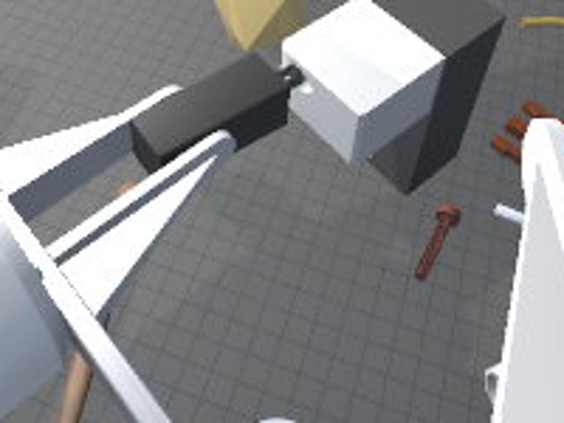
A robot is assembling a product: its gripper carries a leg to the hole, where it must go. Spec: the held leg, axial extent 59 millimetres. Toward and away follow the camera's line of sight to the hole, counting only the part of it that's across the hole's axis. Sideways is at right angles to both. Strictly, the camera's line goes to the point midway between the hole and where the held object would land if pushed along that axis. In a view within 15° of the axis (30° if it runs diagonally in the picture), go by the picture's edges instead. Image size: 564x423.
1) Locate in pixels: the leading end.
(297, 73)
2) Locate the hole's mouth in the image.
(302, 82)
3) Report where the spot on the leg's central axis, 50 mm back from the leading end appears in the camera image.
(171, 141)
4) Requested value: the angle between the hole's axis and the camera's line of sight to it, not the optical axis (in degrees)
62°
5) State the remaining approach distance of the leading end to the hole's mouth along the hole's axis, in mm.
1.9 mm
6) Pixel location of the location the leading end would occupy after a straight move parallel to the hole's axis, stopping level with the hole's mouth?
(301, 71)
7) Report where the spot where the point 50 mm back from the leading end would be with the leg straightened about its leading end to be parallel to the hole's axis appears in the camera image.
(176, 149)
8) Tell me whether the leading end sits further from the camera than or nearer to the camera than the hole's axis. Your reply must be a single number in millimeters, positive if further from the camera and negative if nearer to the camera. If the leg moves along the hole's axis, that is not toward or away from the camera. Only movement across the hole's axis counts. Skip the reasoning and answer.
-3.7
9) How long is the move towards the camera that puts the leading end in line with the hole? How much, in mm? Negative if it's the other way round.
-3.7
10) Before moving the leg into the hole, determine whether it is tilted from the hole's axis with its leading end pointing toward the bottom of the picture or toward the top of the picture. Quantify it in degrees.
Down, 3°
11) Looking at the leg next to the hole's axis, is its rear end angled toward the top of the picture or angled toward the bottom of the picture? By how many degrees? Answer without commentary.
Up, 3°
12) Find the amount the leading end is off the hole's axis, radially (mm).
5.2 mm
